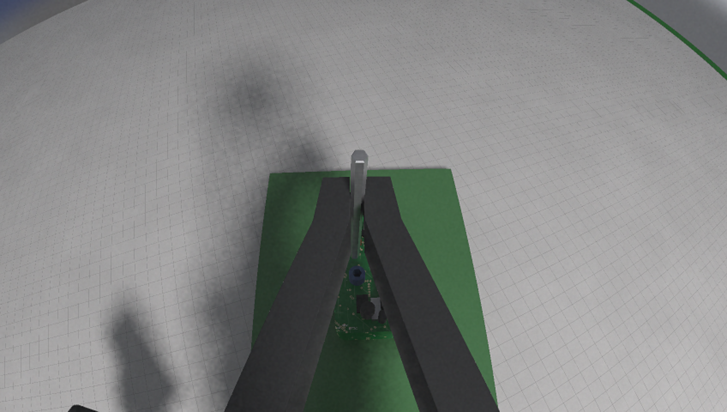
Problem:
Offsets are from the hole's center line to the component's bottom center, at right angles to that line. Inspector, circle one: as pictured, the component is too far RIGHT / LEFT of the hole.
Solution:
Left

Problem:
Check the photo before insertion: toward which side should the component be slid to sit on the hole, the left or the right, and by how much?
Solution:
The right, 1.1 mm

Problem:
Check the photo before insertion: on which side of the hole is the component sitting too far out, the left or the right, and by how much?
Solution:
The left, 1.1 mm

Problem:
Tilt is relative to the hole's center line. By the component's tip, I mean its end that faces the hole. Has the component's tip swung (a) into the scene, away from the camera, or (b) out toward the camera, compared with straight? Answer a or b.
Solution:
a

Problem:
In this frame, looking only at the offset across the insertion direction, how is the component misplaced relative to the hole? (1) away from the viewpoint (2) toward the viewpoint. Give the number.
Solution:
1

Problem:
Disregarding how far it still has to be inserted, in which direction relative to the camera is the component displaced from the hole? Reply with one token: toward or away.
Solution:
away

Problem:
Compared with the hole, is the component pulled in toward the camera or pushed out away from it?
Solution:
Pushed out
